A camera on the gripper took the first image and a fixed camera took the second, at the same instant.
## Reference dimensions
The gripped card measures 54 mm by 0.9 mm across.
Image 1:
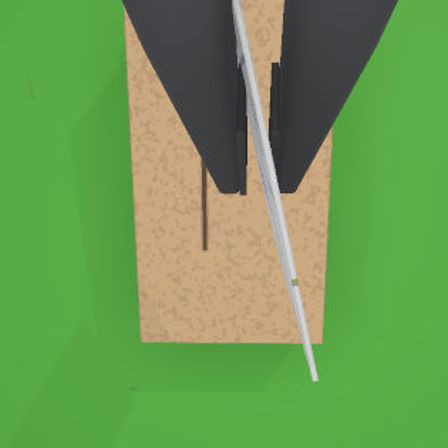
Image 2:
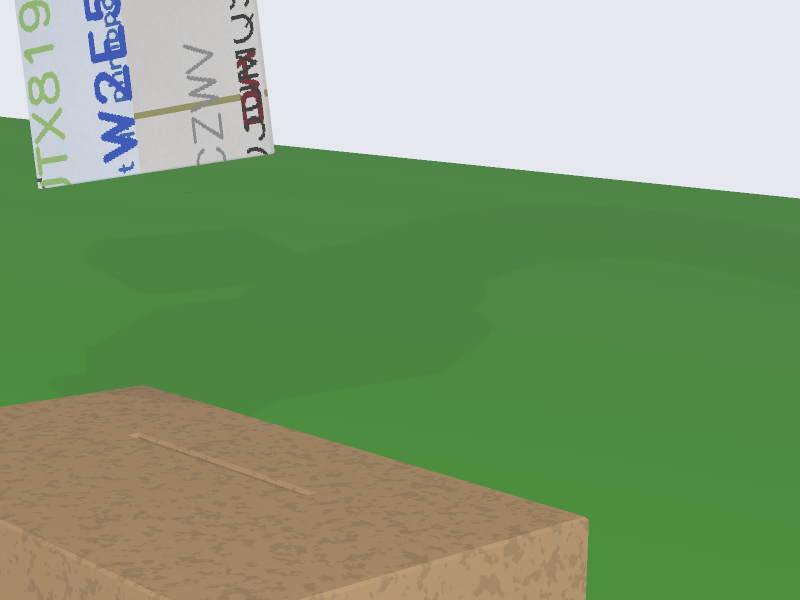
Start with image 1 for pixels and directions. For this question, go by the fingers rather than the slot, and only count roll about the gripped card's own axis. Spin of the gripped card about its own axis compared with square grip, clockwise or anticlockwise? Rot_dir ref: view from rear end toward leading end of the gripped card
Anticlockwise

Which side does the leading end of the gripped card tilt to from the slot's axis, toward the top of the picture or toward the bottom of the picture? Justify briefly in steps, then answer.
Leading end at (256, 148)
50 mm back along its center line: (266, 176)
If it were straight, that would be at (259, 132)
The difference has a component of 43.8 px toward the bottom of the picture
At about 5.39 px/mm, that's 43.8 / 5.39 = 8.1 mm
Its rear end leans asin(8.1 / 50) = 9° that way, so its leading end points toward the top of the picture
=> Up

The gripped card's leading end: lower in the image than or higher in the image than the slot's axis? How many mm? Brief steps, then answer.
Leading end at (256, 148), slot at (203, 179)
Gap along the axis ≈ 55.9 mm
Pushed straight in, it lands at (254, 157)
Its miss has a component of 22.0 px toward the top of the picture
Scale that way ≈ 2.73 px/mm
Offset = 22.0 / 2.73 = 8.1 mm
=> 8.1 mm higher

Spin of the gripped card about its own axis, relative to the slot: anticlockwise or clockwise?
Anticlockwise

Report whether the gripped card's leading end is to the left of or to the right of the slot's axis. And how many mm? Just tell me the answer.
19.5 mm right
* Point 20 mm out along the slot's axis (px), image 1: (199, 179)
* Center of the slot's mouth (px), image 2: (215, 461)
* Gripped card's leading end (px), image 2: (149, 172)
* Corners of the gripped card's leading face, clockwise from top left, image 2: (43, 188), (264, 154), (268, 154), (47, 188)
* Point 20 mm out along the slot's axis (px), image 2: (215, 358)
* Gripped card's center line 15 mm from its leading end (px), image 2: (139, 84)
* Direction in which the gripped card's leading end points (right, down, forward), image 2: [0.11, 0.99, 0.05]
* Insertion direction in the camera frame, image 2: [-0.02, 0.99, 0.15]
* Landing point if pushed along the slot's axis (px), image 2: (151, 489)
